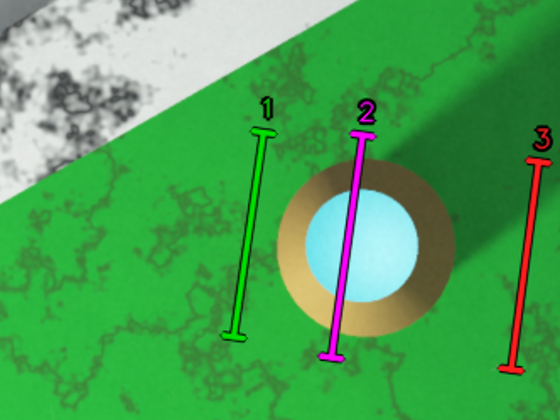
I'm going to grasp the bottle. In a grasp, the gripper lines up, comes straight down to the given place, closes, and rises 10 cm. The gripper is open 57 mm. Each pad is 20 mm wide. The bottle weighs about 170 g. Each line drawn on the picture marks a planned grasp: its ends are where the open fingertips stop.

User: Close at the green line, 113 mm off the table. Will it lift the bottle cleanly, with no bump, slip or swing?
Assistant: No.
